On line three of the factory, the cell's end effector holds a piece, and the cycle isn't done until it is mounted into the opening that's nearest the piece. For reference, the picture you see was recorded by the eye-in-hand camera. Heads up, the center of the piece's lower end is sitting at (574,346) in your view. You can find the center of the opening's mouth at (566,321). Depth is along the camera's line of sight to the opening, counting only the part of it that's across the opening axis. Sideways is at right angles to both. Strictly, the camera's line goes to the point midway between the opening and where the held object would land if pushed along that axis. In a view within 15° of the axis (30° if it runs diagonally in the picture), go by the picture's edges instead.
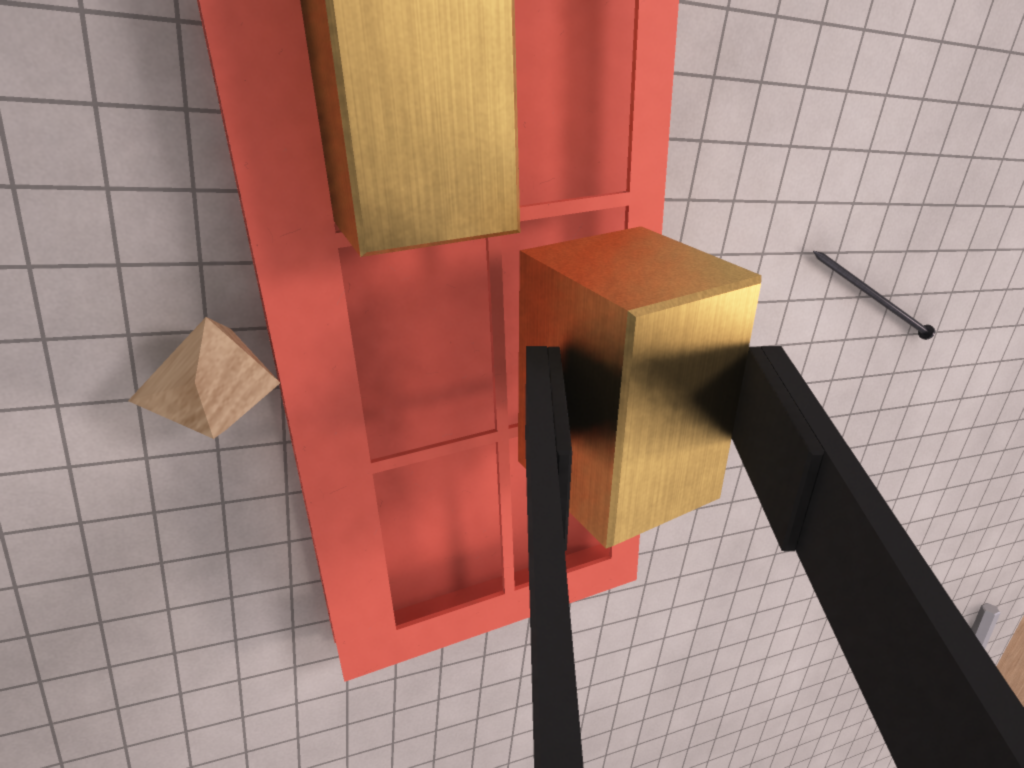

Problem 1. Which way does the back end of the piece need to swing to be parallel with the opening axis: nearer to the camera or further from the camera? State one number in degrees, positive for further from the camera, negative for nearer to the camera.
-7
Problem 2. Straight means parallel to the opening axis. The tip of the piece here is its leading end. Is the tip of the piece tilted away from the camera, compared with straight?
No
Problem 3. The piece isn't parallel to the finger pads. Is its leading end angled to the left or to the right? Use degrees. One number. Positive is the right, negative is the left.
-31
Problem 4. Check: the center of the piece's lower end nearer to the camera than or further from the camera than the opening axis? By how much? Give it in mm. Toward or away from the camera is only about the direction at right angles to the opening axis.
3.5 mm nearer
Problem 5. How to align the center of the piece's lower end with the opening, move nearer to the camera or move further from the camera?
Further
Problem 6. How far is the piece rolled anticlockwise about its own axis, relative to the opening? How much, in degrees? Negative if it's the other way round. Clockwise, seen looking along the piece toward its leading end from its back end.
-1
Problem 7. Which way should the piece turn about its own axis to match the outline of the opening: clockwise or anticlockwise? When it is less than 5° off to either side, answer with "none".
none
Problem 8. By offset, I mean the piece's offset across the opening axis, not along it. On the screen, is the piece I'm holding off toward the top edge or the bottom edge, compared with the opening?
bottom
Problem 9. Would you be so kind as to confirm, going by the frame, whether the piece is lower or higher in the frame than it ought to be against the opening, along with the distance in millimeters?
Lower, 3.1 mm
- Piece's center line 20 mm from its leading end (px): (631,385)
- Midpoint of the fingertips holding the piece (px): (648,391)
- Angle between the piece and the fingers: 31°
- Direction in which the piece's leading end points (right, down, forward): [-0.51, -0.43, 0.74]
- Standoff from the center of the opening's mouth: 13.5 mm
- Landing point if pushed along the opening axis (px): (548,324)
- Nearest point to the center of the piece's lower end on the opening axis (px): (593,343)
